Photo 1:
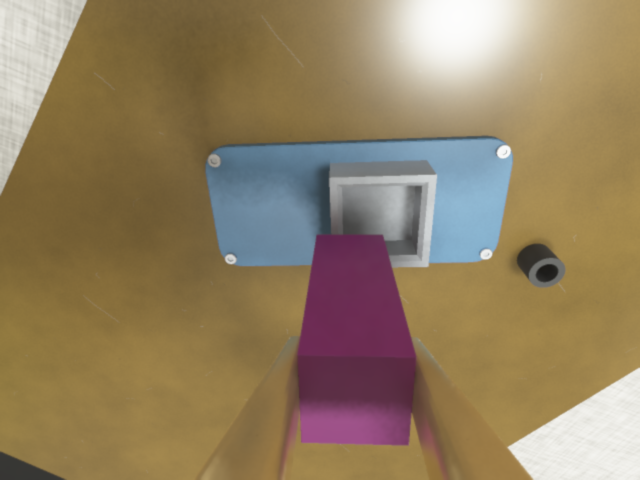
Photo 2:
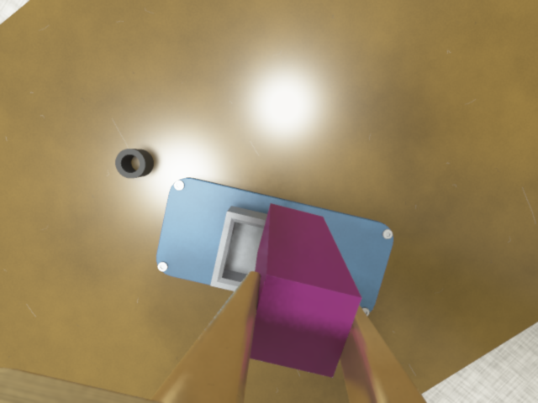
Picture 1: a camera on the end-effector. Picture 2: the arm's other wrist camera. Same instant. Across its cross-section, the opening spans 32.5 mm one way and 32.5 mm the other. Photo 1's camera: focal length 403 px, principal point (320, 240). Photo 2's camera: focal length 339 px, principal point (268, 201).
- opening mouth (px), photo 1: (381, 224)
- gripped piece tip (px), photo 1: (349, 264)
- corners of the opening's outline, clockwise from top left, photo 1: (342, 189), (423, 187), (417, 257), (343, 258)
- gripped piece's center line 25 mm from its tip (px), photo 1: (350, 292)
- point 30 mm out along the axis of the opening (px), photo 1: (389, 260)
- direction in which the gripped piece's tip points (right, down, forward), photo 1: [0.05, -0.37, 0.93]
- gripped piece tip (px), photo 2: (289, 234)
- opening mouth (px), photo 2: (256, 257)
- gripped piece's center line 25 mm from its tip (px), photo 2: (291, 253)
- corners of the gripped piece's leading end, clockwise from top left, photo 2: (270, 203), (323, 216), (308, 264), (257, 252)
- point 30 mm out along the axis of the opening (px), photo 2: (254, 278)
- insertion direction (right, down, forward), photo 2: [0.00, -0.14, 0.99]
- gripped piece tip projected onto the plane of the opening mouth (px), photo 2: (289, 233)
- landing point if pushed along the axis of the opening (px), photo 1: (349, 260)
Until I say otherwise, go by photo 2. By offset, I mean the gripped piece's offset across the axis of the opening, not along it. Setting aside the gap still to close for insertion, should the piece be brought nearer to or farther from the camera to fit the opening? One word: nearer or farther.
farther
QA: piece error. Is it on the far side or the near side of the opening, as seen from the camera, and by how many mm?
Near side, 13.0 mm
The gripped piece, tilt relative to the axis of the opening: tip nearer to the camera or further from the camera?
nearer
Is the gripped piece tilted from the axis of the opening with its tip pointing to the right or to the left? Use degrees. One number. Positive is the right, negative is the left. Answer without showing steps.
1
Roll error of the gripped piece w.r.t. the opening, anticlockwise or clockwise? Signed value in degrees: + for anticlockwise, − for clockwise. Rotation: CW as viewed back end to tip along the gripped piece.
-1
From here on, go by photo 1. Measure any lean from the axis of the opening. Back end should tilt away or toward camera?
away
